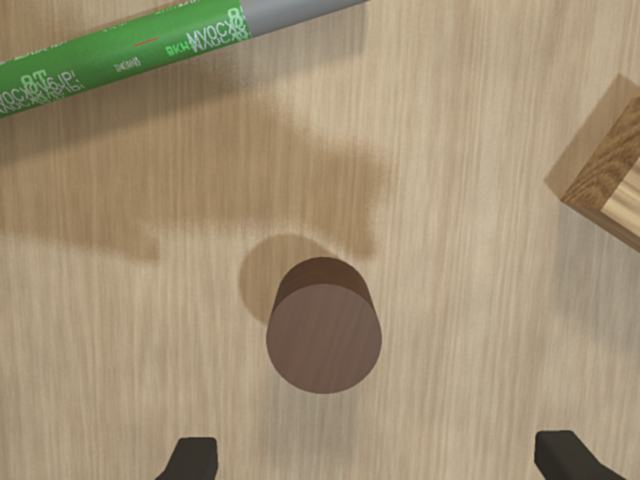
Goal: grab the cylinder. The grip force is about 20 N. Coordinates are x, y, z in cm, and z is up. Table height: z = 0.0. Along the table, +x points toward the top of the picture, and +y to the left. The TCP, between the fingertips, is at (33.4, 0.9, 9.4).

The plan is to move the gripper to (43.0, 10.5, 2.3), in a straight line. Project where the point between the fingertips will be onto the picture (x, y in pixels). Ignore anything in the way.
(28, 12)

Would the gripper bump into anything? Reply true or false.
false

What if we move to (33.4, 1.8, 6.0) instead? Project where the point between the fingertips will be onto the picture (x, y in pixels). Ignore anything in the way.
(328, 375)

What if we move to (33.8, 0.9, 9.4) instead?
(376, 431)
